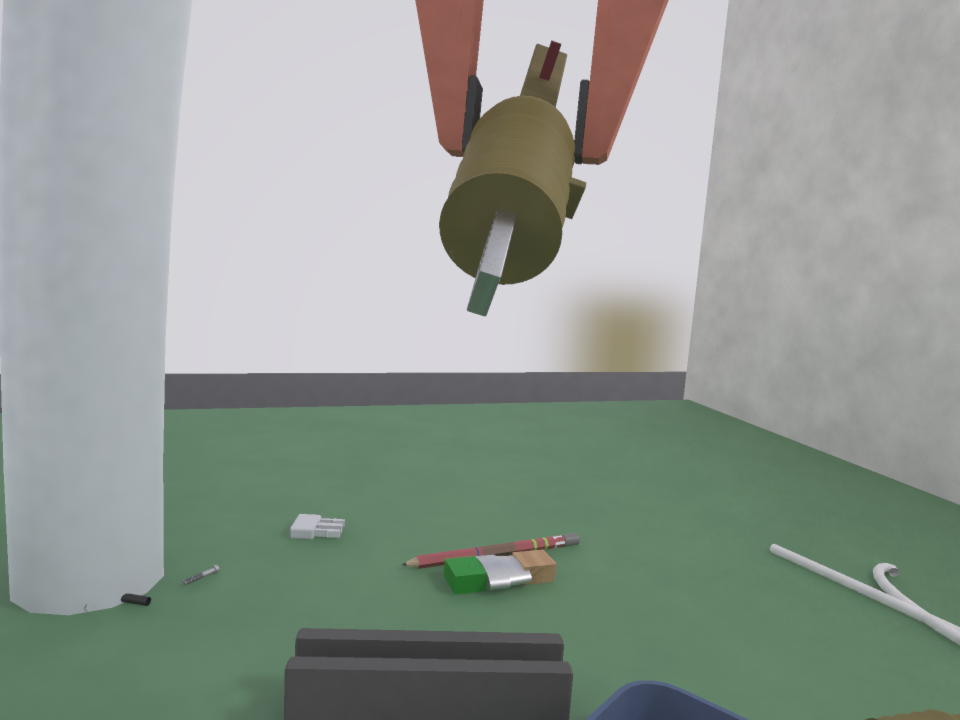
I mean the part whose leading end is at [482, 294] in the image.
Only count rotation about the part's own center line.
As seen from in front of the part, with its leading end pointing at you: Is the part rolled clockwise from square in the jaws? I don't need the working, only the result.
yes
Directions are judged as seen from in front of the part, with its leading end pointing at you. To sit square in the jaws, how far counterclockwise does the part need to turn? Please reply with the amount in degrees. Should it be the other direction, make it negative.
18
